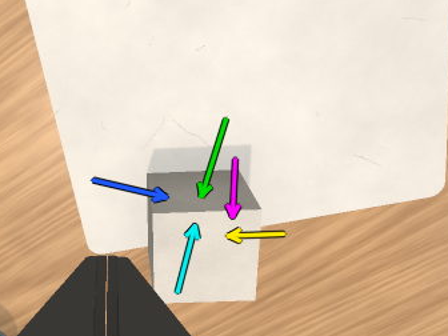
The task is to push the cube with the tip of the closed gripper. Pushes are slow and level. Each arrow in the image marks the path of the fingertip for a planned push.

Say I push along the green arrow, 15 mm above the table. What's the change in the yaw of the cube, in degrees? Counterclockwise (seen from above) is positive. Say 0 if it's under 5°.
0

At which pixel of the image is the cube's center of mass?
(198, 233)

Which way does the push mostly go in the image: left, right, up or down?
down

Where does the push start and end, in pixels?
From (225, 119) to (201, 195)
